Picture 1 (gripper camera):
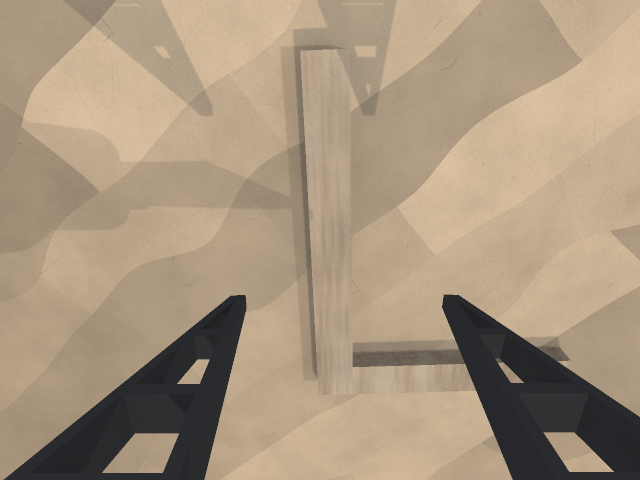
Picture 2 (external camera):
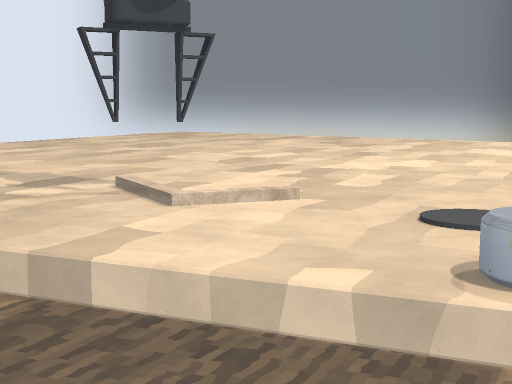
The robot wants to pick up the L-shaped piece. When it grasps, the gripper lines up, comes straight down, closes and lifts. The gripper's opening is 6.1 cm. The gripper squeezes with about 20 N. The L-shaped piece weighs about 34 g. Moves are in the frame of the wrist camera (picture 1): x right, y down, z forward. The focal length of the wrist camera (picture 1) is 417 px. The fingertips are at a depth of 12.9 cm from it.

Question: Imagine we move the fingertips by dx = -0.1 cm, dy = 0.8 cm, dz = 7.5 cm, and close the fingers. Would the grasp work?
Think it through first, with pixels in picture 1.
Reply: Open fingertips: [272, 295] and [396, 294]
Their height above the table: 0.6 cm
Way in: clear.
The fingers overlap it by 0.5 cm from their tips.
Width at the pads: 1.7 cm
Once gripped, the pads press on it head-on.
Weight: about 34 g
Center of mass: [385, 301], 2.7 cm horizontally from the middle of where it's gripped
The pads can hold that.
Answer: Yes

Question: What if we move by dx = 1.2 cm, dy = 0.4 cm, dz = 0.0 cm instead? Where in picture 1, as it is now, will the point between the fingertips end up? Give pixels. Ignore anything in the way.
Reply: [384, 313]

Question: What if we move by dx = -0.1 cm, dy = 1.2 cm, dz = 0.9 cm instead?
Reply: [339, 332]
